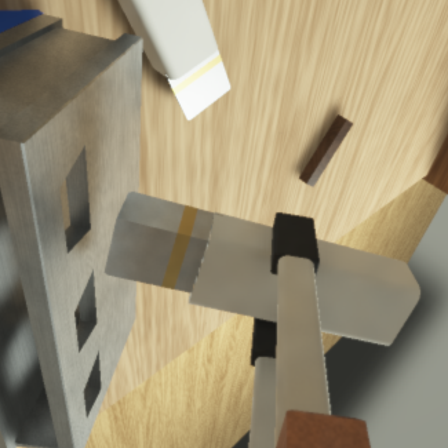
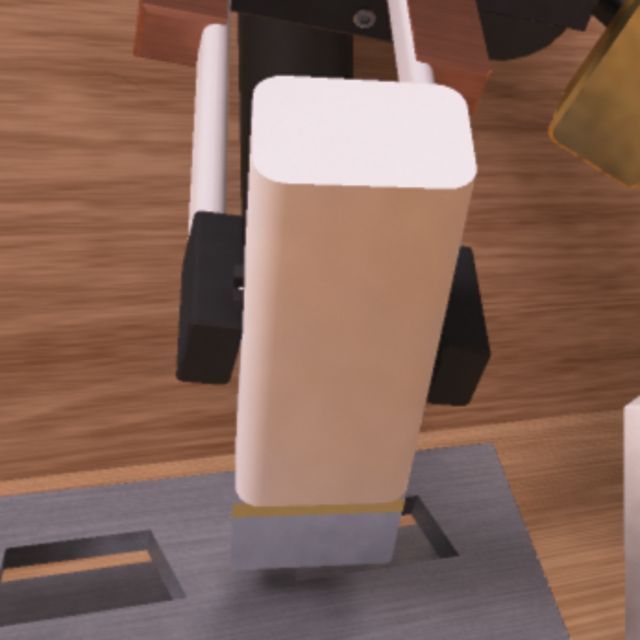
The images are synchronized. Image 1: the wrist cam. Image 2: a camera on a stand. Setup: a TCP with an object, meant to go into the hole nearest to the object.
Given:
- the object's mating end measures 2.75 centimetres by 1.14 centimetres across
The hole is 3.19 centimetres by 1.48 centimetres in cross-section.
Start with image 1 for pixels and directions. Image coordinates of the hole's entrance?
[76, 205]

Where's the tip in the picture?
[115, 236]

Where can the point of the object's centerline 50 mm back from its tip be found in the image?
[267, 272]

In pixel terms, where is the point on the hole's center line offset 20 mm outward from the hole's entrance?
[149, 219]

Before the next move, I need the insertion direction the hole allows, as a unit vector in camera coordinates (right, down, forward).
[-0.97, -0.20, -0.09]

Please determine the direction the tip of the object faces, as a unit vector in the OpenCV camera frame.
[-0.94, -0.28, -0.21]

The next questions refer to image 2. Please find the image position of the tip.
[310, 538]

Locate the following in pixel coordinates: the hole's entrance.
[370, 534]

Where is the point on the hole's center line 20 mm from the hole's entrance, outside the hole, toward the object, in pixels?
[394, 469]

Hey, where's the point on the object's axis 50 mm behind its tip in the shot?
[333, 367]

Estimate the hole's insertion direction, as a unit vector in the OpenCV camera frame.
[-0.31, 0.74, 0.59]

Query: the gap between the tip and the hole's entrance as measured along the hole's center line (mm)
8.7 mm

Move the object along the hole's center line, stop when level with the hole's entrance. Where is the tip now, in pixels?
[301, 566]

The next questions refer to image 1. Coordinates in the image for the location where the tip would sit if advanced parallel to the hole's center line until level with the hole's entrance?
[86, 230]

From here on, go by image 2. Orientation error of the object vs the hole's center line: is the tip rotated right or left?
right

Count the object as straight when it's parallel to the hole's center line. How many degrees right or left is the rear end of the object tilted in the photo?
5° left.

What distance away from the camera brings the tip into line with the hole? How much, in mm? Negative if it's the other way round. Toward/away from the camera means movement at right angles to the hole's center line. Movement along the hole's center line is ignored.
+11.1

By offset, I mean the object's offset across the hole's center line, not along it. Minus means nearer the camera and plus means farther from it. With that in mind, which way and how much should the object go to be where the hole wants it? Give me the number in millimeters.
+11.1 mm

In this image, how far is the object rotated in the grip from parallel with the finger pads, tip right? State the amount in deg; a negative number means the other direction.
+9

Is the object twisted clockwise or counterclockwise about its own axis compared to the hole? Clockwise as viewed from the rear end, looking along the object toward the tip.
clockwise

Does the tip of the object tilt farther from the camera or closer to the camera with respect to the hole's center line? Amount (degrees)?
farther, 7 degrees

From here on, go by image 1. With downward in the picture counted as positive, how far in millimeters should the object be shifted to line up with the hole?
-6.6 mm
